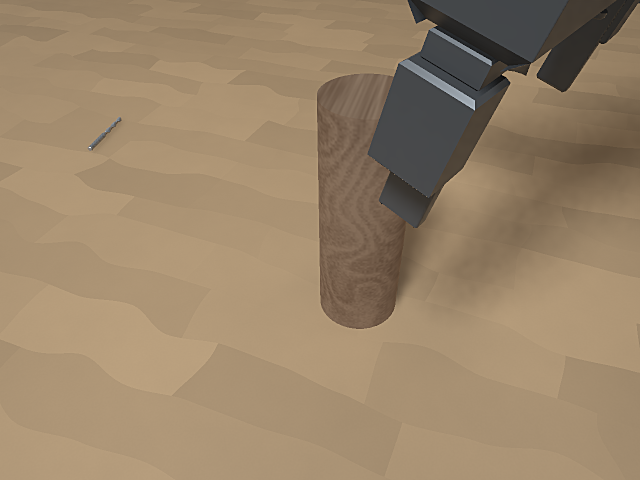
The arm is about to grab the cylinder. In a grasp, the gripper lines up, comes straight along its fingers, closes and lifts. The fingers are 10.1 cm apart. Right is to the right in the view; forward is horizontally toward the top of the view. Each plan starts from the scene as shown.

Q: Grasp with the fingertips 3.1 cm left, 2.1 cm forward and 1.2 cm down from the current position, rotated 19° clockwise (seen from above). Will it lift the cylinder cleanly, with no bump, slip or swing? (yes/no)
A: yes

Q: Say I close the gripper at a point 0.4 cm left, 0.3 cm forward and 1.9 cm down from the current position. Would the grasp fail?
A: Yes

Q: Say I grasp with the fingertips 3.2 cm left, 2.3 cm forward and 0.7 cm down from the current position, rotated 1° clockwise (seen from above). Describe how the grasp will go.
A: It's held firmly, and lifts cleanly.

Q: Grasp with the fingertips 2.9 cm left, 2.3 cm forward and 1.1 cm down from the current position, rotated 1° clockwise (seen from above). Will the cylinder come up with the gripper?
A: Yes

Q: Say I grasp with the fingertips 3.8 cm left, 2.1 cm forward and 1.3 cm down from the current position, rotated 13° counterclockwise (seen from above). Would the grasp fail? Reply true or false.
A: false

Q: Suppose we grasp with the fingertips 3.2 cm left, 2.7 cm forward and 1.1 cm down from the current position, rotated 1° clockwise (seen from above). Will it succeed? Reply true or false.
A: true

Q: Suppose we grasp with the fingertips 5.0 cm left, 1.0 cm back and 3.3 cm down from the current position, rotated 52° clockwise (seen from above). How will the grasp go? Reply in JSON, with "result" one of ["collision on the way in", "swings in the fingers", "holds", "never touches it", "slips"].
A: {"result": "never touches it"}

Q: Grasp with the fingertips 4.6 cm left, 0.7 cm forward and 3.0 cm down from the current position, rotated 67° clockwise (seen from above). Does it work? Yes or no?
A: No

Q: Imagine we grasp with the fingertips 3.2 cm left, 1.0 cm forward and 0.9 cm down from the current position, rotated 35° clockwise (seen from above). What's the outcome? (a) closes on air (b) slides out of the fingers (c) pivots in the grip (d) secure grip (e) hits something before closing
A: b

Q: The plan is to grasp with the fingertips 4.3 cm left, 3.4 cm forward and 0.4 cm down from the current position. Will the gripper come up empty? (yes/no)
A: no
